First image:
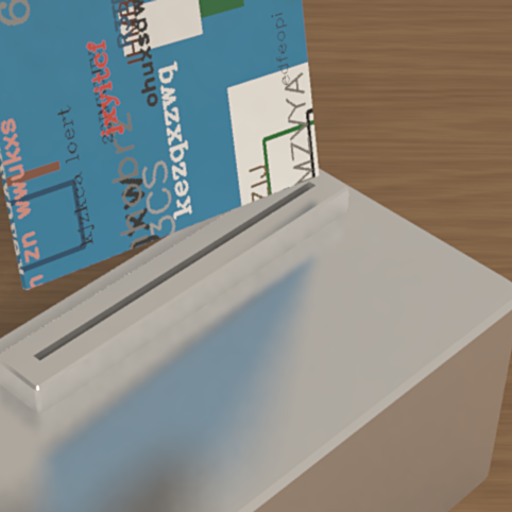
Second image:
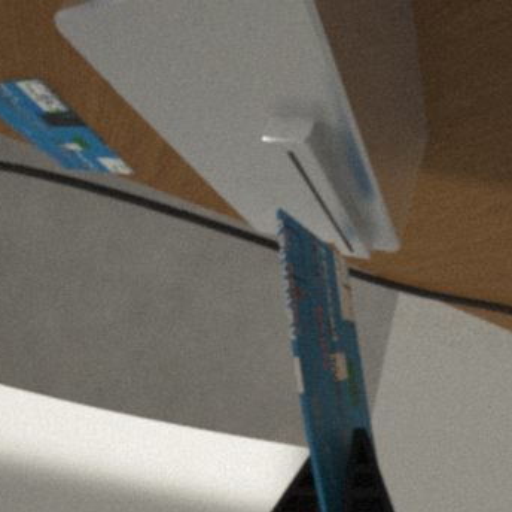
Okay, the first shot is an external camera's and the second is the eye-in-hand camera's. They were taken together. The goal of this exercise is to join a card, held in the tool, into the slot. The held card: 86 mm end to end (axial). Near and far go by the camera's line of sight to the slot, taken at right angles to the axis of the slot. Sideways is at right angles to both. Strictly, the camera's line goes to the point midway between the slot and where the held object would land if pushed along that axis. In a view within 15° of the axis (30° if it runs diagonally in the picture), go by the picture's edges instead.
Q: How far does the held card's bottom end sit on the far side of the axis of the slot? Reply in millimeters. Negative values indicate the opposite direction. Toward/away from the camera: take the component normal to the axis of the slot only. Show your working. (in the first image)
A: The first image: tip at [182, 228], slot at [183, 264]
The second image: tip at [319, 239], slot at [327, 212]
Let g be the gap along the axis, d the offset away from the first image's camera, and s the offset to the right in the first image
s ≈ -0.1 mm
In the first image it looks 5.1 mm out along the axis: 0.76 g + 0.65 d = 5.1
In the second image it looks 0.0 mm across the axis (right is positive): 0.93 d - 0.37 s = 0.0
Solving: g = 6.7 mm, d = 0.0 mm
Final answer: 0.0
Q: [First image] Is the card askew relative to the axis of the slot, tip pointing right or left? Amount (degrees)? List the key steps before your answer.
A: Tip at [182, 228]
20 mm back along its center line: [162, 87]
If it were straight, that would be at [179, 109]
The difference has a component of 16.1 px left
At about 7.57 px/mm, that's 16.1 / 7.57 = 2.1 mm
Its back end leans asin(2.1 / 20) = 6° that way, so its tip points right
Final answer: right, 6 degrees
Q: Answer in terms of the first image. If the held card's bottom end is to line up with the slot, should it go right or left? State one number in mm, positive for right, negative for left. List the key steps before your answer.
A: Tip at [182, 228], slot at [183, 264]
Gap along the axis ≈ 6.8 mm
Pushed straight in, it lands at [183, 265]
Its miss has a component of 0.6 px left
Scale that way ≈ 7.0 px/mm
Offset = 0.6 / 7.0 = 0.1 mm
Final answer: 0.1
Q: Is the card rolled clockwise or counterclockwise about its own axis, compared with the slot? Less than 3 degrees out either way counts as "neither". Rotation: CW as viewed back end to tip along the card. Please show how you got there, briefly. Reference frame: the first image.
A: Across its tip, its midline runs from [33, 286] to [310, 178]
Matched to the slot, that would run from [36, 287] to [307, 177]
So it's rolled about 1° clockwise
Final answer: neither
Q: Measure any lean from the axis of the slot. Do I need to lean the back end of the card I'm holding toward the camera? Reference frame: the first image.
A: Yes.
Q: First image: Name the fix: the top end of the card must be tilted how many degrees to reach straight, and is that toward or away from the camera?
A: 21 degrees toward the camera
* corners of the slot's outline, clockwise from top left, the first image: [38, 352], [305, 184], [311, 188], [45, 357]
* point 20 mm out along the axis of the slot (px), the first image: [180, 151]
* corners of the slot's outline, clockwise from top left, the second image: [287, 153], [294, 154], [354, 252], [349, 251]
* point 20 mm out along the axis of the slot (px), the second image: [304, 296]
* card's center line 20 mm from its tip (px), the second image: [330, 328]
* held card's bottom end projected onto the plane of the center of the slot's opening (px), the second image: [327, 212]
